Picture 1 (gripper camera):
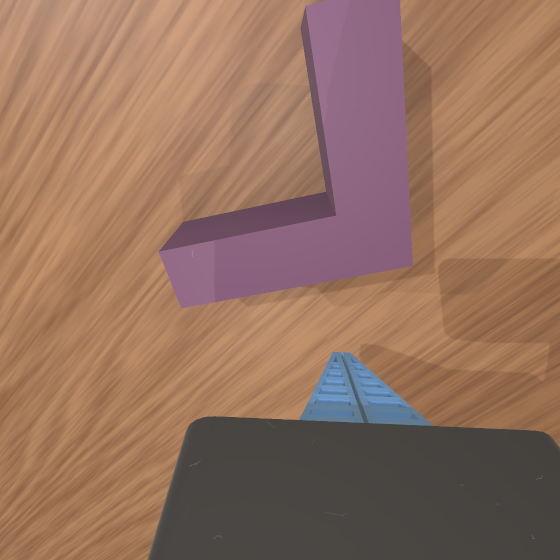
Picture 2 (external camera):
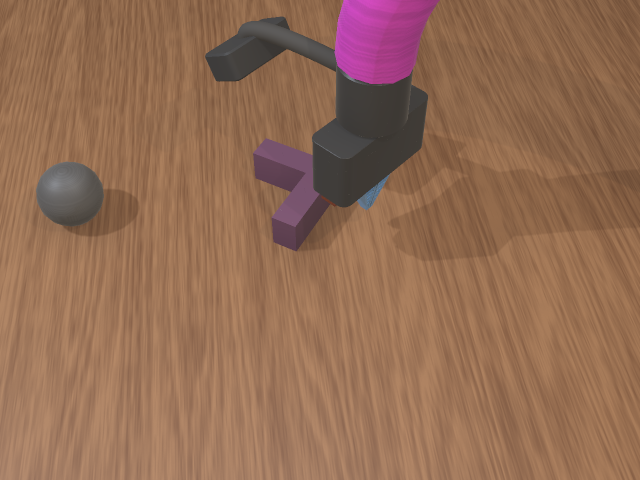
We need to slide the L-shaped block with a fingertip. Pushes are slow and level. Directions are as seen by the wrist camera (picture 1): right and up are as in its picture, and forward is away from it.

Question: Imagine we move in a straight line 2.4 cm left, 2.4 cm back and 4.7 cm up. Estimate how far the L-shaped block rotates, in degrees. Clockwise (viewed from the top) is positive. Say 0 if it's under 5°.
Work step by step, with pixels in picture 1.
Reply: The push goes from (340, 358) to (283, 240).
In picture 1, it goes mostly up.
The center of mass is at (310, 195). Projected to the push's height, it's at (312, 203).
The push's line passes left of the center of mass.
Pushing up, left of the center of mass, turns it clockwise.
Answer: 16

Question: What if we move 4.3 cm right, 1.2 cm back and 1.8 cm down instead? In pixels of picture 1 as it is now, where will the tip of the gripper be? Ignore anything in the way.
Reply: (460, 413)

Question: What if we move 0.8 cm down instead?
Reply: (340, 377)
